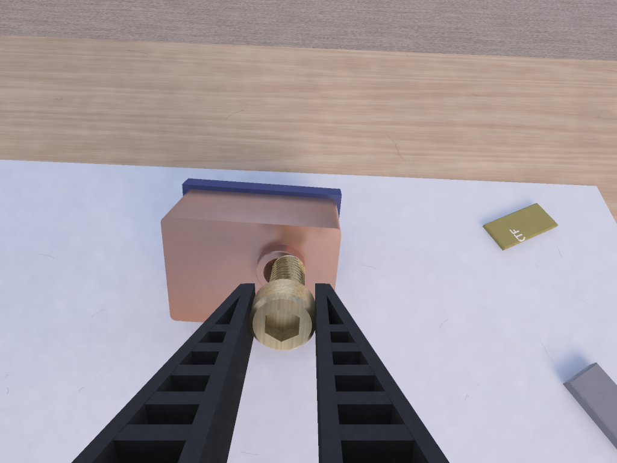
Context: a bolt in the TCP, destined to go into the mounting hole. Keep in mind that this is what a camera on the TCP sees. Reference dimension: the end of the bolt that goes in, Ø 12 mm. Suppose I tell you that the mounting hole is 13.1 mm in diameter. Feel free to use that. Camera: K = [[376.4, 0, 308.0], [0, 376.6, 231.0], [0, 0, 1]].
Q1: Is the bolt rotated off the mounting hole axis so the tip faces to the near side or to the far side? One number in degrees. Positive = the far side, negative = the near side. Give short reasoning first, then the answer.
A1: Tip at x=288, y=269
30 mm back along its center line: x=283, y=314
If it were straight, that would be at x=282, y=322
The difference has a component of 7.4 px to the near side
At about 2.83 px/mm, that's 7.4 / 2.83 = 2.6 mm
Its rear end leans asin(2.6 / 30) = 5° that way, so its tip points to the far side
So: 5

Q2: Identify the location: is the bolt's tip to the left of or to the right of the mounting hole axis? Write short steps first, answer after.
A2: Tip at x=288, y=269, mounting hole at x=280, y=273
Gap along the axis ≈ 7.7 mm
Pushed straight in, it lands at x=289, y=258
Its miss has a component of 7.7 px right
Scale that way ≈ 2.61 px/mm
Offset = 7.7 / 2.61 = 3.0 mm
So: Right

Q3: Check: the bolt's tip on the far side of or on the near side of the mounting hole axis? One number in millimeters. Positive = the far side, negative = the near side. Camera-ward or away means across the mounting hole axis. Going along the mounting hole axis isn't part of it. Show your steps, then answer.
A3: Tip at x=288, y=269, mounting hole at x=280, y=273
Gap along the axis ≈ 7.7 mm
Pushed straight in, it lands at x=289, y=258
Its miss has a component of 15.3 px to the near side
Scale that way ≈ 2.27 px/mm
Offset = 15.3 / 2.27 = 6.7 mm
So: -6.7

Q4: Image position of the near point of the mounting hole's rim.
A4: x=282, y=258

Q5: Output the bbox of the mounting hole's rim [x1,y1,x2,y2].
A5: [263, 258, 297, 287]

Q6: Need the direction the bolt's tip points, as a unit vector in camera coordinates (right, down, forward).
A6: [0.00, -0.34, 0.94]
